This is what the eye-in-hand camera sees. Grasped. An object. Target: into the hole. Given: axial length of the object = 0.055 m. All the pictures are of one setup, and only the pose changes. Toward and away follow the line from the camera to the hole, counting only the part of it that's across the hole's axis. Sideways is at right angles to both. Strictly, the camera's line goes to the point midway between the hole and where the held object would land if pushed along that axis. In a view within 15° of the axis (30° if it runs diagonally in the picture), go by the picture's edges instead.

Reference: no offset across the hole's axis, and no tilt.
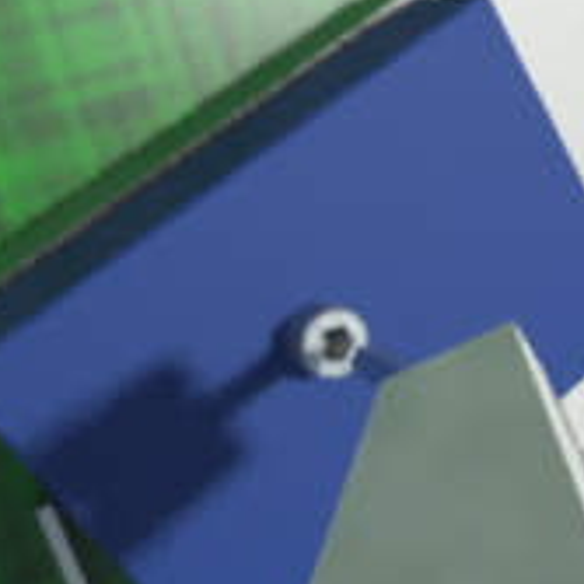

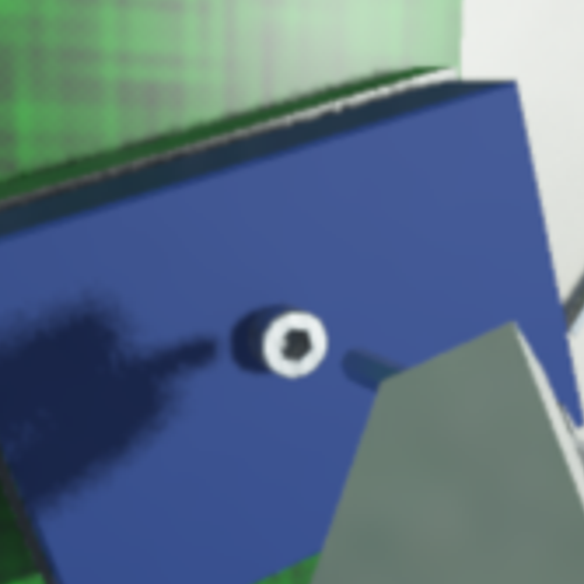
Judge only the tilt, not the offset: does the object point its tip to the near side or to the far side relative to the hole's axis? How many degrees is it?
2° to the near side
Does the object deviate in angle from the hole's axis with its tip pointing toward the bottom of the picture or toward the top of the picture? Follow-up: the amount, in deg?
2° down
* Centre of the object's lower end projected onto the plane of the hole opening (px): (301, 334)

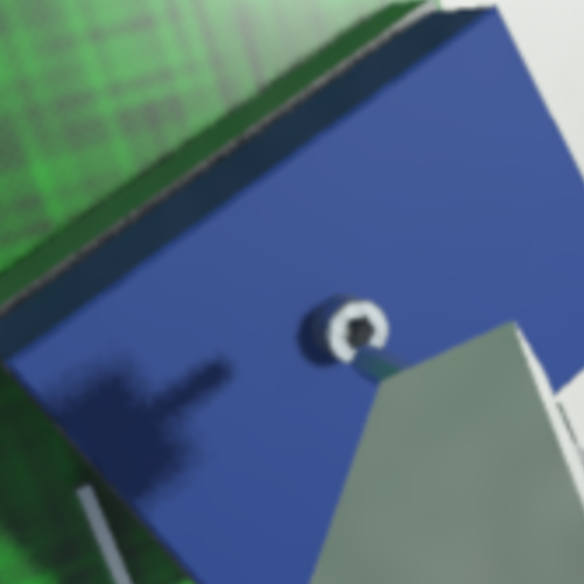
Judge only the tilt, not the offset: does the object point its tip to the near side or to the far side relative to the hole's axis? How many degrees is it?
0°
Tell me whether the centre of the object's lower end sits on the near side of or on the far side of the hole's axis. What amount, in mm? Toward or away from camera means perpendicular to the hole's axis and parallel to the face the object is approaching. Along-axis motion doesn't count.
6.9 mm to the near side
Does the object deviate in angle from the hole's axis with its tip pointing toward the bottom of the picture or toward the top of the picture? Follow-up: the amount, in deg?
0°
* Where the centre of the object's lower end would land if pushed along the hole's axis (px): (308, 329)
